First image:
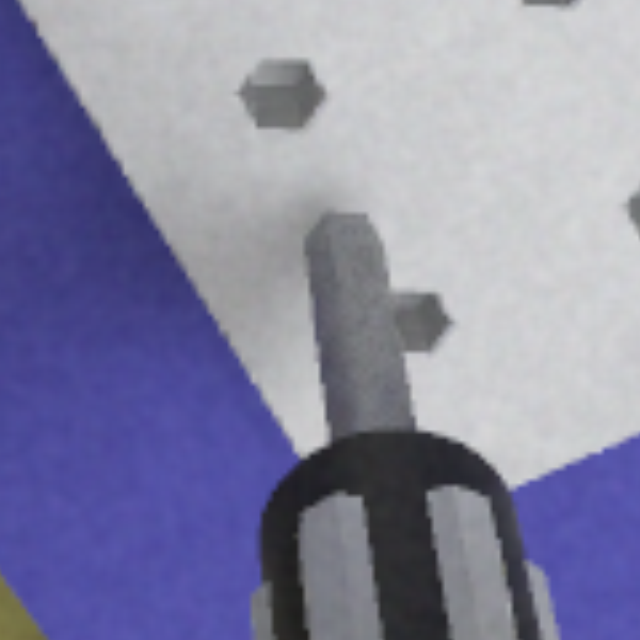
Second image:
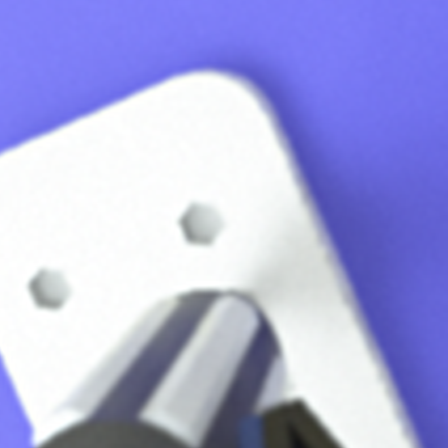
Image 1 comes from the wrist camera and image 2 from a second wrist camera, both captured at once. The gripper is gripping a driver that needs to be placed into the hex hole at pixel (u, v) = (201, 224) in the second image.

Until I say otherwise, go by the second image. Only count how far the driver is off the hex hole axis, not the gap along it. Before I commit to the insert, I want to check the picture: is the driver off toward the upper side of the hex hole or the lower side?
It's off toward the lower side in the picture.
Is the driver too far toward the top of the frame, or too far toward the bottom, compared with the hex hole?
Too far toward the bottom
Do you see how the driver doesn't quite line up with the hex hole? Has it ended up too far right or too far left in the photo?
It's ended up too far right.
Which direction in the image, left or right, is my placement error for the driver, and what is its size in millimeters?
Right, 5.4 mm
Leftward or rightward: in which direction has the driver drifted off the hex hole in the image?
Rightward
